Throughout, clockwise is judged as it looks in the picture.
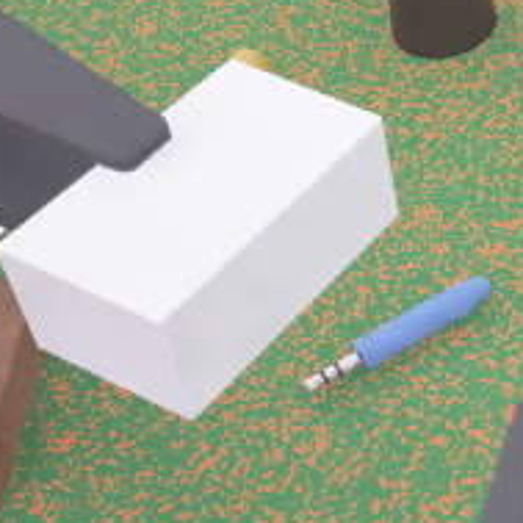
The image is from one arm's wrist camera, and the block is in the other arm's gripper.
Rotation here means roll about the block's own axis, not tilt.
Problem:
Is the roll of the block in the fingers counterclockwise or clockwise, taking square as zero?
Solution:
Clockwise
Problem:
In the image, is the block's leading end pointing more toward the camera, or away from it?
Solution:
Toward
